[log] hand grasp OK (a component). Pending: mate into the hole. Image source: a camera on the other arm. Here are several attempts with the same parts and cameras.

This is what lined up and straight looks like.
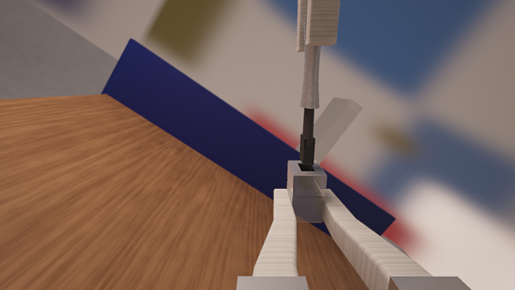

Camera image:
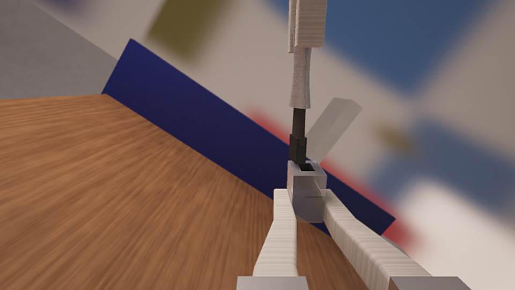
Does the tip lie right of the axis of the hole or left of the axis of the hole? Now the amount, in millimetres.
Left, 4 mm
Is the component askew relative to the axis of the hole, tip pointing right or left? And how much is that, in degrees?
0 degrees
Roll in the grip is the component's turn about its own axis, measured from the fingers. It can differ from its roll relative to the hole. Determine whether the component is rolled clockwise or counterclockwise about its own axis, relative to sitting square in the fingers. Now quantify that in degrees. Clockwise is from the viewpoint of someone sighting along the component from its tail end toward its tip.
Counterclockwise, 12 degrees
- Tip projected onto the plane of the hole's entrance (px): (296, 165)

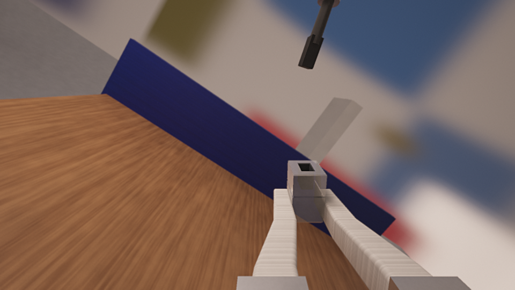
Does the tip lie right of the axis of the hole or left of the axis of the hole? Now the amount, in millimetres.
Left, 3 mm
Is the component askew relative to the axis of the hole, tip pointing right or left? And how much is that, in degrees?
Left, 17 degrees
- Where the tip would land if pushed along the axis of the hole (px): (300, 167)

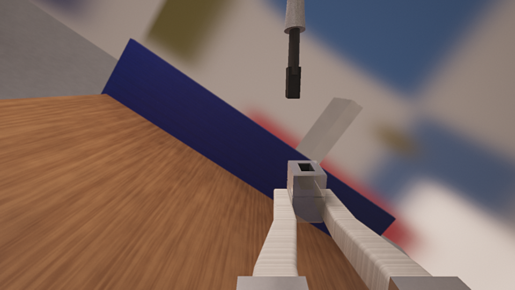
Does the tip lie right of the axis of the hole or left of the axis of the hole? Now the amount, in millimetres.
Left, 7 mm
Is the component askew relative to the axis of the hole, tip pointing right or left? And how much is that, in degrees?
0 degrees
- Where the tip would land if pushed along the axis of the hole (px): (289, 171)

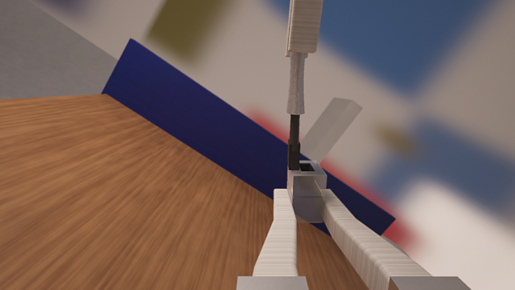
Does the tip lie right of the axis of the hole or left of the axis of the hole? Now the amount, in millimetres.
Left, 6 mm
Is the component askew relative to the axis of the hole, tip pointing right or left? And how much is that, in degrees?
0 degrees
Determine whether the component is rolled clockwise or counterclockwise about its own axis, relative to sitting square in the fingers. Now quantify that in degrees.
0 degrees
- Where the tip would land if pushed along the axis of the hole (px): (293, 167)

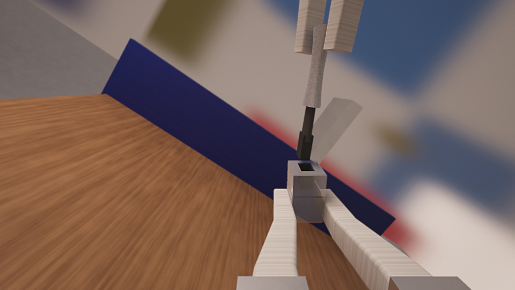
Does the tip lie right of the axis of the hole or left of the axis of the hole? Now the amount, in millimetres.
Left, 2 mm
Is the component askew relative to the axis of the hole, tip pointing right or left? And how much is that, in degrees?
Left, 6 degrees
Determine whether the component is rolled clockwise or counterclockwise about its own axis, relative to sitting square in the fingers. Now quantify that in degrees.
Clockwise, 24 degrees
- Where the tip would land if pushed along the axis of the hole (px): (302, 161)

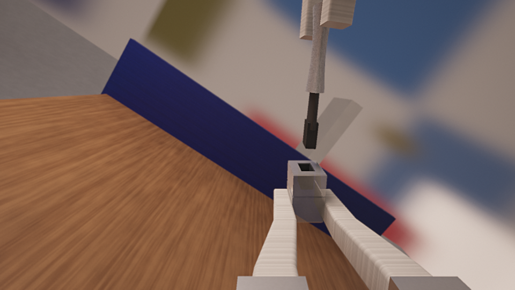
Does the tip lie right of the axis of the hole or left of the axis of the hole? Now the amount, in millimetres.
Right, 1 mm
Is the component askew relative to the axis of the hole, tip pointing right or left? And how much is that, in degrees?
Left, 2 degrees
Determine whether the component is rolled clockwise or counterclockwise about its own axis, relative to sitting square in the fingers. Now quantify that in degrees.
Clockwise, 13 degrees
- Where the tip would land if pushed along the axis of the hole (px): (307, 163)
